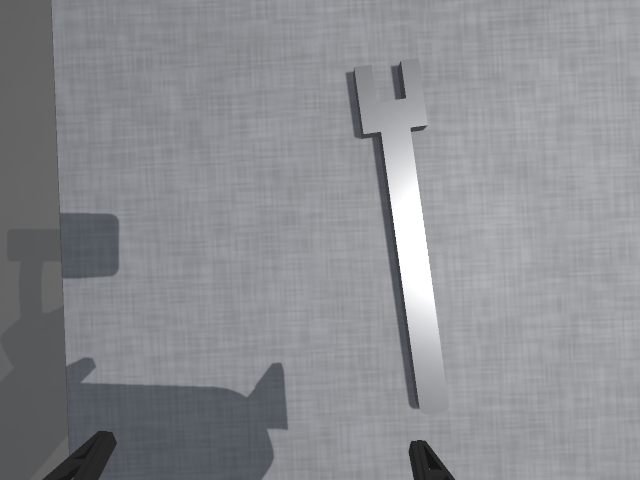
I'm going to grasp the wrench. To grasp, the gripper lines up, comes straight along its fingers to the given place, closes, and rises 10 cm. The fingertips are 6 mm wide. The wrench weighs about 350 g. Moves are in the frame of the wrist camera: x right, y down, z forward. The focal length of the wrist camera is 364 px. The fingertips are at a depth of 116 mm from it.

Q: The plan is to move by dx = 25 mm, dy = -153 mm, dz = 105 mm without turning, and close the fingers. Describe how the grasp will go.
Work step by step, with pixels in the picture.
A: Open fingertips: [252, 91] and [407, 95]
Their height above the table: 8 mm
Way in: a finger hits the wrench at [414, 101].
Answer: A finger hits the wrench on the way in.

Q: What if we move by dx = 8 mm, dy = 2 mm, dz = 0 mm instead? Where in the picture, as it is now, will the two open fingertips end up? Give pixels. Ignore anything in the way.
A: [140, 443] and [434, 452]

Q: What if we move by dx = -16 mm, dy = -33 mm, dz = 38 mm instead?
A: [128, 311] and [349, 317]
